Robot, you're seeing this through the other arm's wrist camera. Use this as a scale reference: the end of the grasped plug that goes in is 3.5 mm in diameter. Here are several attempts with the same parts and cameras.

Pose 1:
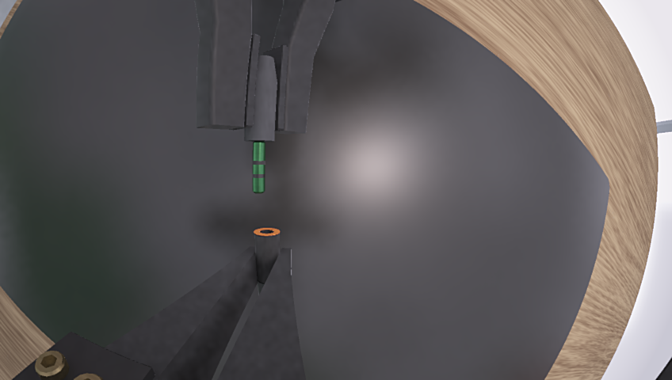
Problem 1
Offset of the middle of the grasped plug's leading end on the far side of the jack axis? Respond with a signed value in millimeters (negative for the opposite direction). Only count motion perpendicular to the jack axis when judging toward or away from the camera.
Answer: -2.6
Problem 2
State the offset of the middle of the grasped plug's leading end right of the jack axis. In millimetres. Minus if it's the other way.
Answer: -2.1
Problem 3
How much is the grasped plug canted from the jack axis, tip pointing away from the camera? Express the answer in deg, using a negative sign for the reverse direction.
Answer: 0

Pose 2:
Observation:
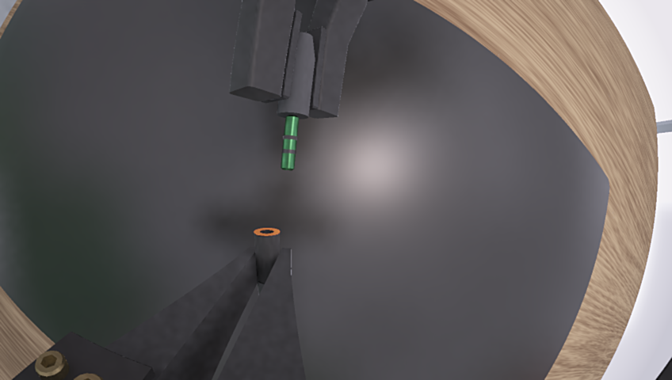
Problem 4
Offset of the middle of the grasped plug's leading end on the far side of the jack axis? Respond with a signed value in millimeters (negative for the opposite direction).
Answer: -7.3
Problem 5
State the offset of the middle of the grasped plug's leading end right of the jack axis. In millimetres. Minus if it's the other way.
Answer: +5.6
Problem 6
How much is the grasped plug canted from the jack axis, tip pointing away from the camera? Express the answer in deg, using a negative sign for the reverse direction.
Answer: -3

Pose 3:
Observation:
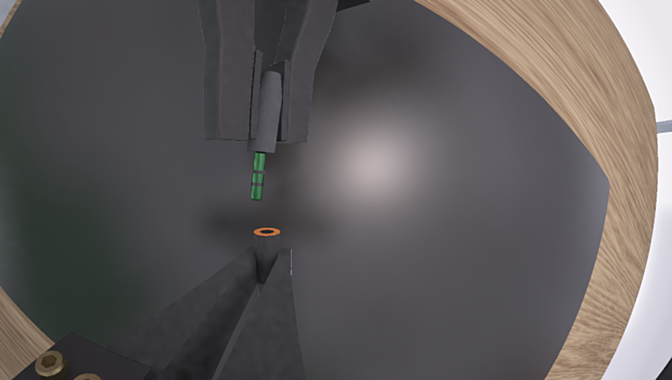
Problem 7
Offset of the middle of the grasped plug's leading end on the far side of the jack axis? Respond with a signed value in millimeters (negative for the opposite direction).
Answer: +2.1
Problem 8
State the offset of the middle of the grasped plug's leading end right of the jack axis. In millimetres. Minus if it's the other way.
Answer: -3.0
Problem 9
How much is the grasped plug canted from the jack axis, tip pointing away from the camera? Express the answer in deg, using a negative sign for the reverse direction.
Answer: -1

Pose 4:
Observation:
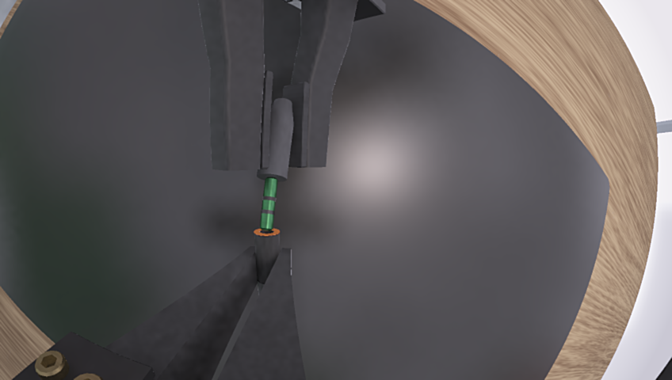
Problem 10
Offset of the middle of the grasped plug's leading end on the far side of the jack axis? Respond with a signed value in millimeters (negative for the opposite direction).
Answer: -8.3
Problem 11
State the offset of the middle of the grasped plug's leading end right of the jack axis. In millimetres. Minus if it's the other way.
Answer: -0.2
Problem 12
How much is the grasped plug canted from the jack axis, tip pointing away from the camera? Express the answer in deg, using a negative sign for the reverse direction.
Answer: -19

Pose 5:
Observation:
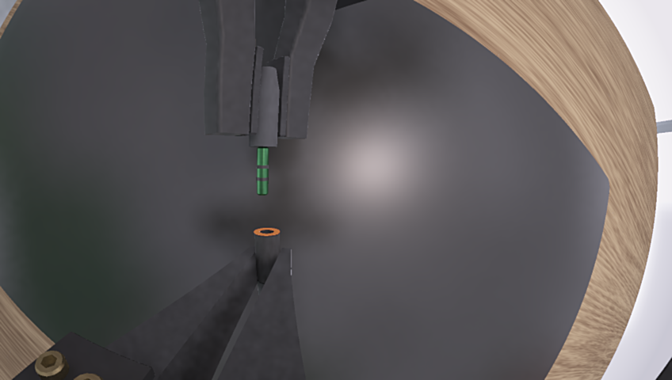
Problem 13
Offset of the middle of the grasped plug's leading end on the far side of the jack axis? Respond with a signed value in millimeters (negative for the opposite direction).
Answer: +2.7
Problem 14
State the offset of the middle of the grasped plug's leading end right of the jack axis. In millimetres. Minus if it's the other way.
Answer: -1.1
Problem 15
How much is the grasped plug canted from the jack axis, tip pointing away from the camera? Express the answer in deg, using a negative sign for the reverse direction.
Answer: 0

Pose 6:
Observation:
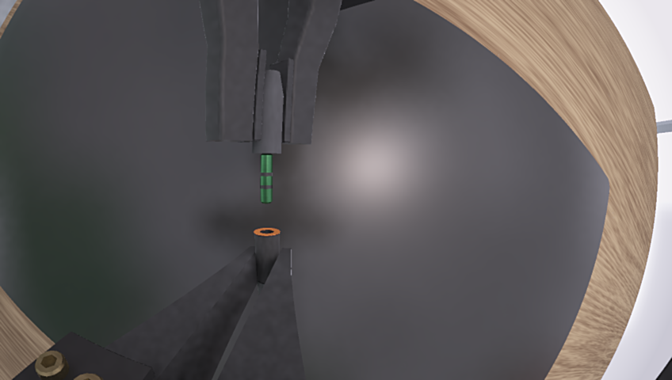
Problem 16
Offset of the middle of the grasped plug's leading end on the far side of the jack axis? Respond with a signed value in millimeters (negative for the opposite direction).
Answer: 0.0
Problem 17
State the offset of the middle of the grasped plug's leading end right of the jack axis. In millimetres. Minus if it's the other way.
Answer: 0.0
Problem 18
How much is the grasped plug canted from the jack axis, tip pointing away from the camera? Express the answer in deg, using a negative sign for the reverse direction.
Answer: 0

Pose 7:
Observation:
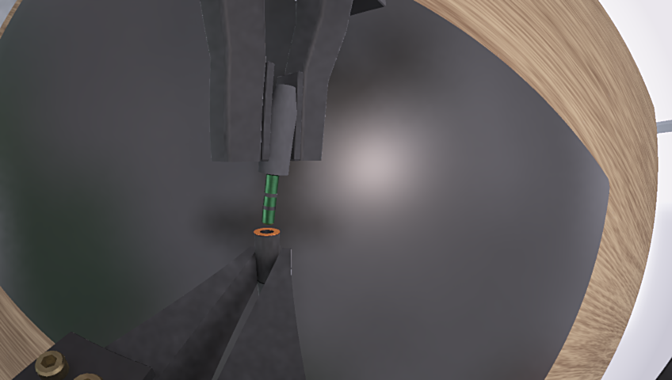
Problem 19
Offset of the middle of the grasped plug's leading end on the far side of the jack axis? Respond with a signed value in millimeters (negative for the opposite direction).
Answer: -3.6
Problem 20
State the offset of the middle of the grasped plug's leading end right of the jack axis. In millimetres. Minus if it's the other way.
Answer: +0.3
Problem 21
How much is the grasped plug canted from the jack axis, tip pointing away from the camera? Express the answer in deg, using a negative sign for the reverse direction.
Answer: +2

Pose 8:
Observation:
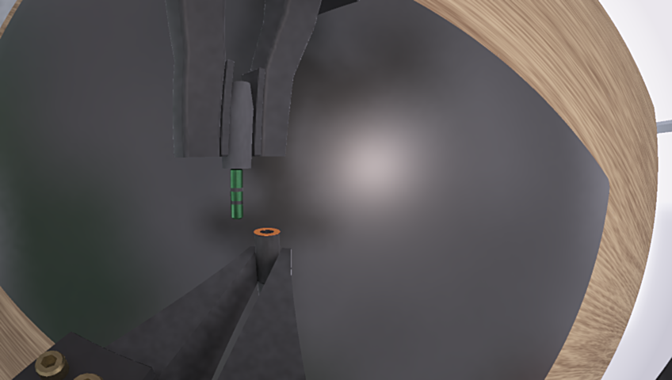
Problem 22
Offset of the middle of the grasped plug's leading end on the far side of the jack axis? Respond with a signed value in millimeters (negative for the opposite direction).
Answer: -1.4
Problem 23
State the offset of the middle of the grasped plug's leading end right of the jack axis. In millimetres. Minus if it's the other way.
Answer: -8.4
